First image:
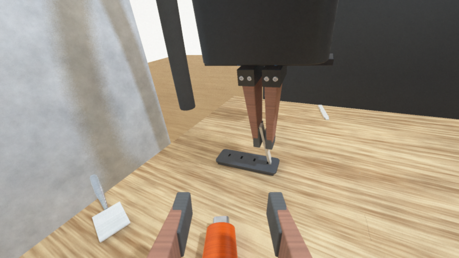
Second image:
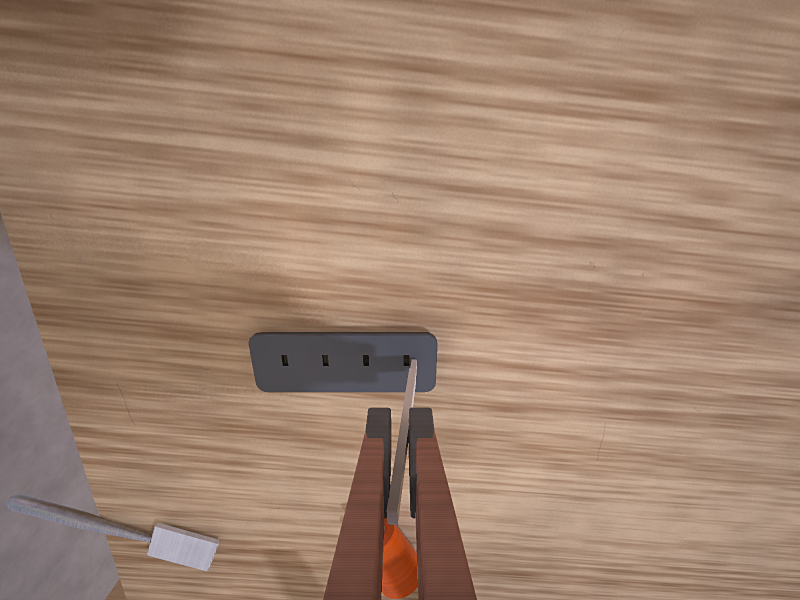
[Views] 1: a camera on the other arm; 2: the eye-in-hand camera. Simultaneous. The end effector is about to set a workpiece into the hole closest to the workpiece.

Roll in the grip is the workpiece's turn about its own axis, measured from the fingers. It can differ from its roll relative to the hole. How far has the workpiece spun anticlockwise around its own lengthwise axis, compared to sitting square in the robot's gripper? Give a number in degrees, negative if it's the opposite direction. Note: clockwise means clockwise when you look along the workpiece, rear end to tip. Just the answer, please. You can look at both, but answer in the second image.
+1

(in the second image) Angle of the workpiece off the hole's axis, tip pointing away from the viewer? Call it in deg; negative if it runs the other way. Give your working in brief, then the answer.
Tip at (414, 364)
50 mm back along its center line: (400, 462)
If it were straight, that would be at (420, 443)
The difference has a component of 20.4 px away from the viewer
At about 2.23 px/mm, that's 20.4 / 2.23 = 9.1 mm
Its rear end leans asin(9.1 / 50) = 10° that way, so its tip points toward the viewer
Answer: -10

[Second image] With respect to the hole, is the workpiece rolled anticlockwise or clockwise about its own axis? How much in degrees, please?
0 deg

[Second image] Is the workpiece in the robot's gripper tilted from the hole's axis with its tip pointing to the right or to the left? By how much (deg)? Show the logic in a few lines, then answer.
Tip at (414, 364)
50 mm back along its center line: (400, 462)
If it were straight, that would be at (420, 443)
The difference has a component of 21.4 px to the left
At about 2.9 px/mm, that's 21.4 / 2.9 = 7.4 mm
Its rear end leans asin(7.4 / 50) = 9° that way, so its tip points to the right
Answer: Right, 9 deg

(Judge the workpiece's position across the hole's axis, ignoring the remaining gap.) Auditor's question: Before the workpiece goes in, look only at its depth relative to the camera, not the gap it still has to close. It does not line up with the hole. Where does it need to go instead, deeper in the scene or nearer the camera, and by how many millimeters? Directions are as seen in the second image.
Nearer the camera, 1.7 mm
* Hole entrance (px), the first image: (267, 162)
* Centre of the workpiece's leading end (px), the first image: (270, 163)
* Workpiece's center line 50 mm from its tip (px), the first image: (263, 136)
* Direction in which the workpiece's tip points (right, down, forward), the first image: [0.28, 0.76, 0.58]
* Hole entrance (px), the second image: (406, 360)
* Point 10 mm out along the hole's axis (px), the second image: (407, 372)
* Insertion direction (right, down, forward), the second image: [0.00, -0.36, 0.93]
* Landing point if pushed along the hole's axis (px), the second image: (414, 363)
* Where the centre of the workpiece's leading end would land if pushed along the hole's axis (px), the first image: (270, 163)

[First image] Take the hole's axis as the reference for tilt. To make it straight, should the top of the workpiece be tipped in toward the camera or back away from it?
It should be tipped 9 degrees back away from the camera.

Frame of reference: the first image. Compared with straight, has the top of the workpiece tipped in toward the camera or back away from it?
It has tipped 9 degrees in toward the camera.

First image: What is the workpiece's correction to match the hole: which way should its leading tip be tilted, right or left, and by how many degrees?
Left, 10 degrees
